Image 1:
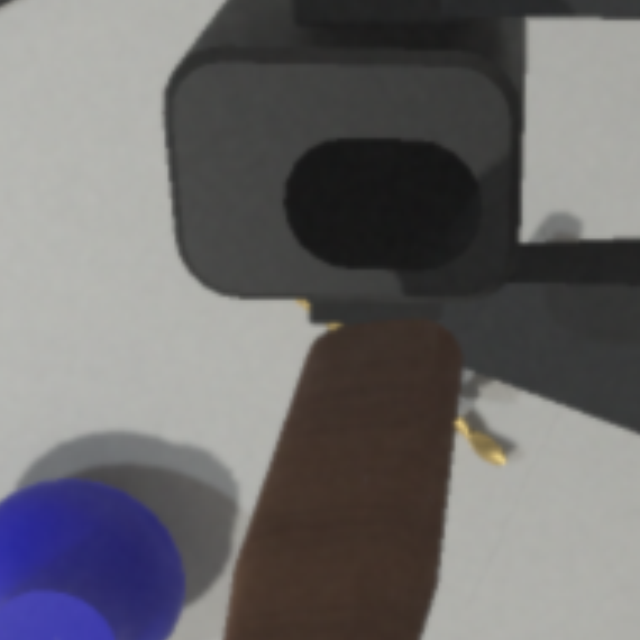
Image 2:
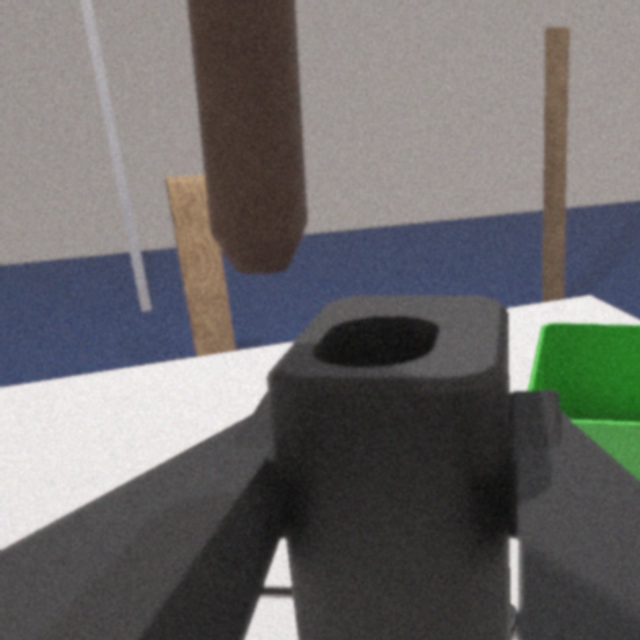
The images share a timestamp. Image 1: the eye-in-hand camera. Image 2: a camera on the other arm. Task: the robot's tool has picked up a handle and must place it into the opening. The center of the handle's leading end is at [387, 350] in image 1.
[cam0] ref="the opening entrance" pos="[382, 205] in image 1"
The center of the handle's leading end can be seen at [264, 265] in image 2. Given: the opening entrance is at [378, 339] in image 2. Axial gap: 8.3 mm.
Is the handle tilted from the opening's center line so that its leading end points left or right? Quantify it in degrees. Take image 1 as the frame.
1 degree right
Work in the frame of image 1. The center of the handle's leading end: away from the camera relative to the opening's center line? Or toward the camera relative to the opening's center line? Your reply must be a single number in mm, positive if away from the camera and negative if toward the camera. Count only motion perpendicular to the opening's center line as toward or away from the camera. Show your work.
Image 1: leading end at [387, 350], opening at [382, 205]
Image 2: leading end at [264, 265], opening at [378, 339]
Let g be the gap along the axis, d the offset away from image 1's camera, and s the offset to the right in image 1
s ≈ 3.5 mm
In image 1 it looks 12.7 mm out along the axis: 0.32 g + 0.95 d - 0.03 s = 12.7
In image 2 it looks 8.3 mm out along the axis: 0.96 g + 0.12 d - 0.27 s = 8.3
Solving: g = 8.3 mm, d = 10.7 mm
Answer: 10.7
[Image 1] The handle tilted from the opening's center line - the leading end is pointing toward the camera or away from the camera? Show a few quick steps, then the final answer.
If it were straight, the handle would be seen about 23° from end-on
It's seen about 21° from end-on
Its rear end leans 23 - 21 = 2° toward the camera, so its leading end points away from the camera
Answer: Away
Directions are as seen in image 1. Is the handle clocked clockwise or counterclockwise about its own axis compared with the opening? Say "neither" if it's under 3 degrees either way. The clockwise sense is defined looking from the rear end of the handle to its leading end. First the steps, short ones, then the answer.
Across its leading end, its midline runs from [342, 355] to [433, 345]
Matched to the opening, that would run from [341, 349] to [433, 351]
So it's rolled about 8° counterclockwise
Answer: Counterclockwise
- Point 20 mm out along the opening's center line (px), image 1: [363, 280]
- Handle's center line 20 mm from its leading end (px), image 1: [368, 434]
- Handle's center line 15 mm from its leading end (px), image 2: [252, 112]
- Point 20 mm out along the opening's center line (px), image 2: [366, 147]
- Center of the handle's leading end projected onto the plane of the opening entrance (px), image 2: [273, 341]
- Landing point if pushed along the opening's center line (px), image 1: [394, 317]
